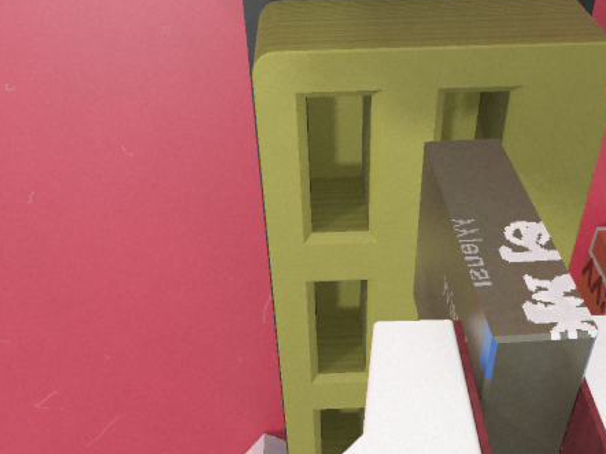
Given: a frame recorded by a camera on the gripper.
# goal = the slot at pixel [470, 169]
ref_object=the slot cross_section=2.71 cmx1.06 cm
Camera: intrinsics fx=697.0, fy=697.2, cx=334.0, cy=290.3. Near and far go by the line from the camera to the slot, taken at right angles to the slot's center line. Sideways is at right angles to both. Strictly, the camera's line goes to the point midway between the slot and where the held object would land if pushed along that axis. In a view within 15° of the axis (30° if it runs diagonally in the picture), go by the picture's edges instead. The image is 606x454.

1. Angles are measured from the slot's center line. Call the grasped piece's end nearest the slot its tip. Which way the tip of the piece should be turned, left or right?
It should be turned to the right.
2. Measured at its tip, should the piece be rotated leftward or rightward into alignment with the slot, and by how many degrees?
Rightward, 2°
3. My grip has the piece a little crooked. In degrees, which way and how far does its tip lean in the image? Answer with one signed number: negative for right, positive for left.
2°
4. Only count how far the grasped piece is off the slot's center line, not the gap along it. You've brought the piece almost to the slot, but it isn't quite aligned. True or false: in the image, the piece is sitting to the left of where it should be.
True
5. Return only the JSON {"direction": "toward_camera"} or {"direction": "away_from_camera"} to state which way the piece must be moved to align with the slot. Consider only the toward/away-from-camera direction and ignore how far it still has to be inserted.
{"direction": "away_from_camera"}
